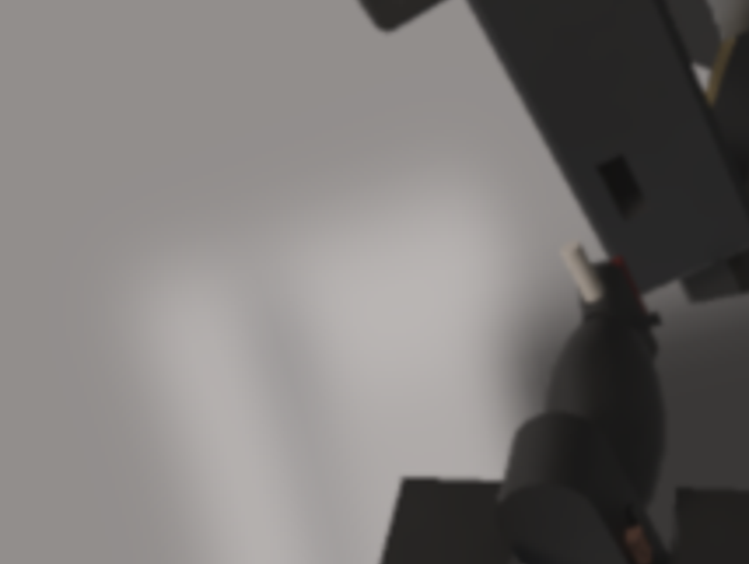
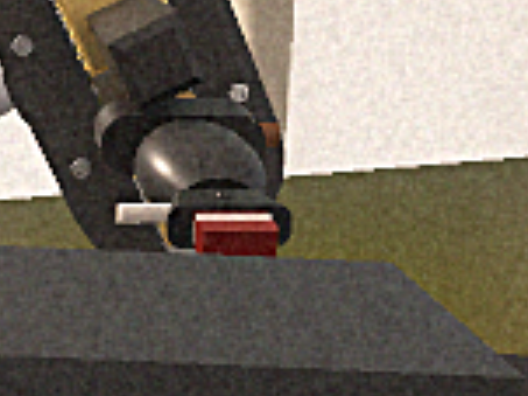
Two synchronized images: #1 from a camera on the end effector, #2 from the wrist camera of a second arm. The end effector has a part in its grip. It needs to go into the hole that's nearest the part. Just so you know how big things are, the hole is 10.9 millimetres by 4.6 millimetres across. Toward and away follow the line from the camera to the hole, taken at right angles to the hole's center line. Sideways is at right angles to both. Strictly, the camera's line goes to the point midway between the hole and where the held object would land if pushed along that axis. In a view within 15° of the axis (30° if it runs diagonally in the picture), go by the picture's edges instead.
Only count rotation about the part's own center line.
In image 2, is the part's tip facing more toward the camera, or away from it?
Toward
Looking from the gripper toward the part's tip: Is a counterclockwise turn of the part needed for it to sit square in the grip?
No
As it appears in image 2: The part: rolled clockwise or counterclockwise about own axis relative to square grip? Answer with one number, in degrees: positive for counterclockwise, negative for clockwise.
-26
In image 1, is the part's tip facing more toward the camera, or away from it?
Away
